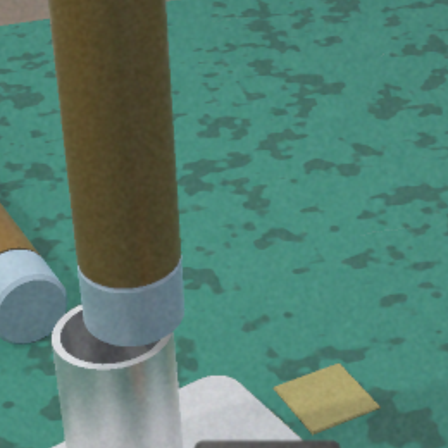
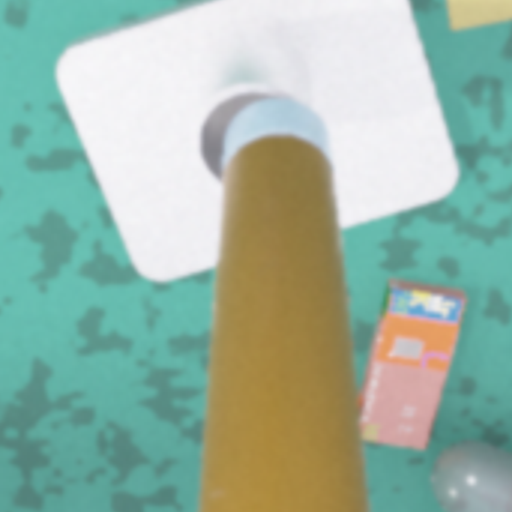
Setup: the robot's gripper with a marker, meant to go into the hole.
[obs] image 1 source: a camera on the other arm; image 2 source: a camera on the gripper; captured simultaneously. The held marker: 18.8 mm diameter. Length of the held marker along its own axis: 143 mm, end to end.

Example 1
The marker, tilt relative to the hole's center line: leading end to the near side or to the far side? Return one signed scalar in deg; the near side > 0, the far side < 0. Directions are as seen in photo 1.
-5
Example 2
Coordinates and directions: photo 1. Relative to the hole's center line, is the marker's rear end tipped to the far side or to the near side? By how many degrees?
near side, 5°
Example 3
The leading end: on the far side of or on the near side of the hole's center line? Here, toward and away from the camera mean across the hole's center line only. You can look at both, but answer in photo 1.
far side
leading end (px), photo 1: (134, 315)
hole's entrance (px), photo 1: (112, 331)
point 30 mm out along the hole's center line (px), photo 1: (97, 191)
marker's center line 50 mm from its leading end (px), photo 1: (114, 86)
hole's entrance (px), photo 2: (253, 143)
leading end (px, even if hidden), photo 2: (278, 144)
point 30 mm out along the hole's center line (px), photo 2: (251, 214)
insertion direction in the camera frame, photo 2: [0.00, -0.37, 0.93]
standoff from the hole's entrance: 2 mm
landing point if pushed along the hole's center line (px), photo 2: (278, 140)
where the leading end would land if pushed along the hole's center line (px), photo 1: (135, 324)
